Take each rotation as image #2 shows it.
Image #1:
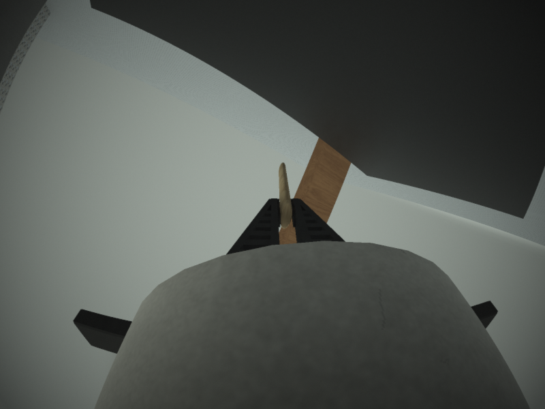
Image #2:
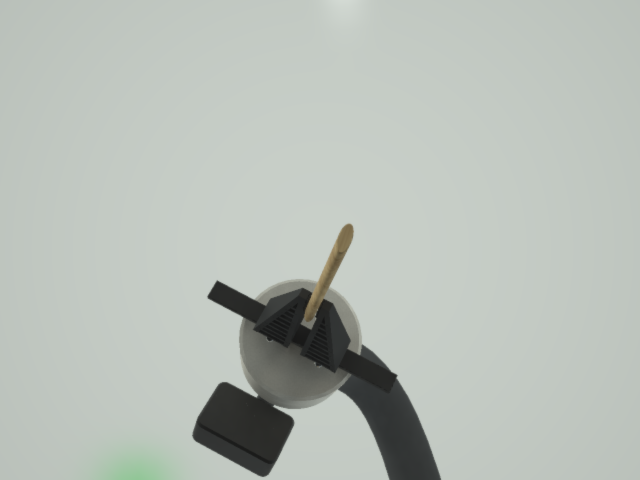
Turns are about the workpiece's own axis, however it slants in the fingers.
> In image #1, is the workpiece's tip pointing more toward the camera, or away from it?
away

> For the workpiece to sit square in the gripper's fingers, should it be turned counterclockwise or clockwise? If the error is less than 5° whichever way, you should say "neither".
clockwise

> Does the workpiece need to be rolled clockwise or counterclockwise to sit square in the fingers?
clockwise
